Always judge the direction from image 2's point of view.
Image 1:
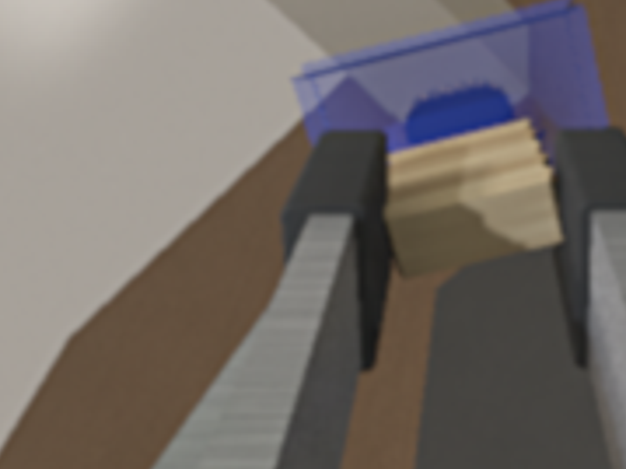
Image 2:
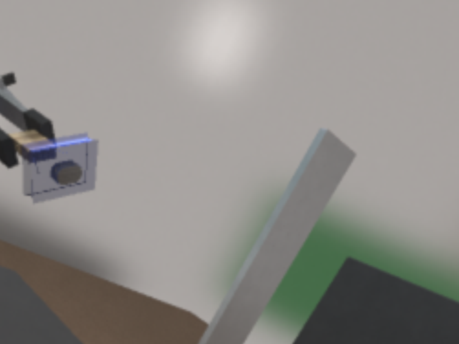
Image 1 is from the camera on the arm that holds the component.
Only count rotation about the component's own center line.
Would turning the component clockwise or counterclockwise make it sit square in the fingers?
counterclockwise
